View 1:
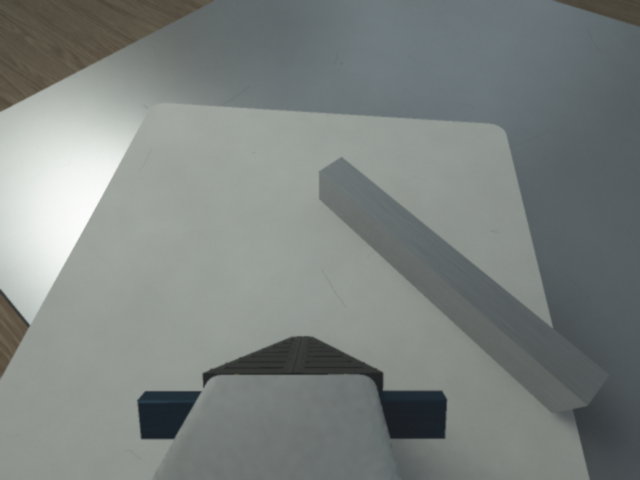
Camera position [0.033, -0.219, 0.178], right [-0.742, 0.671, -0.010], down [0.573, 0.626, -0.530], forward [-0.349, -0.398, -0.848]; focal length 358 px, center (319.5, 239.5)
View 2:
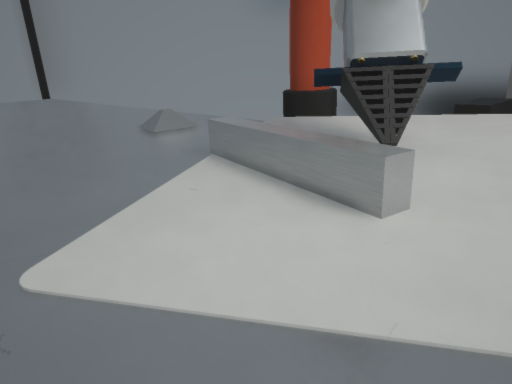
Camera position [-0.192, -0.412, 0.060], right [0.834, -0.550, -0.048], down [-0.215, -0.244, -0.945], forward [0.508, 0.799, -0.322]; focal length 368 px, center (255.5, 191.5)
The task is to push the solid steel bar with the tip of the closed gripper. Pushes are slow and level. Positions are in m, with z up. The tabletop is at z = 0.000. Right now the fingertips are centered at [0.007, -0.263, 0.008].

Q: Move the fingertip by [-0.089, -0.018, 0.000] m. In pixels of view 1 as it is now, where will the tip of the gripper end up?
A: [397, 214]

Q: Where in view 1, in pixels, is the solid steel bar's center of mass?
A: [432, 267]

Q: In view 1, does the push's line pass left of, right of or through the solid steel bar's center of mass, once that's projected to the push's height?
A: Left of it

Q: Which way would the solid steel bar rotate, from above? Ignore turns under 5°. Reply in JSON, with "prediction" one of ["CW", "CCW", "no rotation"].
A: {"prediction": "CW"}

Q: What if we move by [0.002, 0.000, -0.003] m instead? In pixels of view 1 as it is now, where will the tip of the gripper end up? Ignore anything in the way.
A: [299, 344]

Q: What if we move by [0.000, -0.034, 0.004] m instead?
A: [258, 288]
